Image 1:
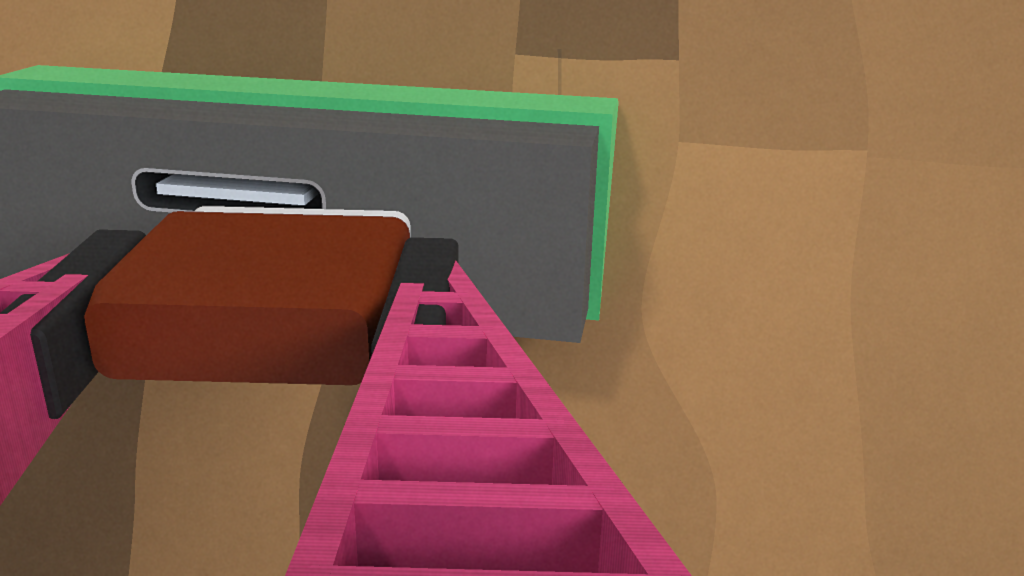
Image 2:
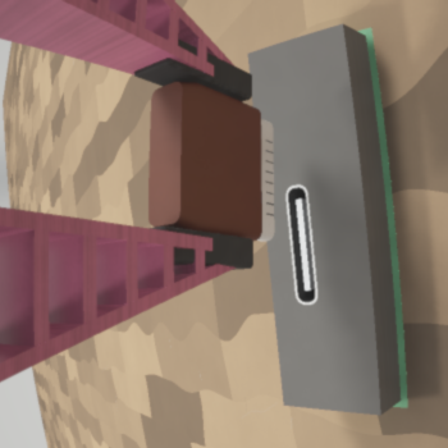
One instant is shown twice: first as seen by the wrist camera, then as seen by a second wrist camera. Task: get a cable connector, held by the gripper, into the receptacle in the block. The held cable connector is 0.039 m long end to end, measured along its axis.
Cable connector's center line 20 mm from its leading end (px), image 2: (218, 167)
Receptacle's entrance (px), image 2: (301, 245)
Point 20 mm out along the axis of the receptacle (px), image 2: (261, 250)
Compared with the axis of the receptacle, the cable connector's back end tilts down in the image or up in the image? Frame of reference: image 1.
Down
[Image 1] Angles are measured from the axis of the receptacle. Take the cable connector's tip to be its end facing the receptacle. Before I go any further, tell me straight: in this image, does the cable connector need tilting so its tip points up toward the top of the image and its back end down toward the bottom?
No
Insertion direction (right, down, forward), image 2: [0.59, -0.16, 0.79]
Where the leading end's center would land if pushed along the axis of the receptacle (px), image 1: (332, 199)
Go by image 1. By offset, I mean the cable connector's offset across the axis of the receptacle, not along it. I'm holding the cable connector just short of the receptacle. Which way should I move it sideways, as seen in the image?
Left.
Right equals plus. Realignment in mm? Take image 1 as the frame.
-19.4 mm
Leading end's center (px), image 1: (301, 226)
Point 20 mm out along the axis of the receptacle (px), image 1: (170, 233)
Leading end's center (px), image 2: (265, 180)
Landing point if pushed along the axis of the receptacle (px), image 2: (293, 181)
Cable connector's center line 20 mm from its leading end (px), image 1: (269, 279)
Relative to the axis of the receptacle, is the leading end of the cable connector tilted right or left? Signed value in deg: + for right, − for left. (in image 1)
-9
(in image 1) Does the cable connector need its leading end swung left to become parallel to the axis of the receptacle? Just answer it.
No
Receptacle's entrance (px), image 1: (227, 195)
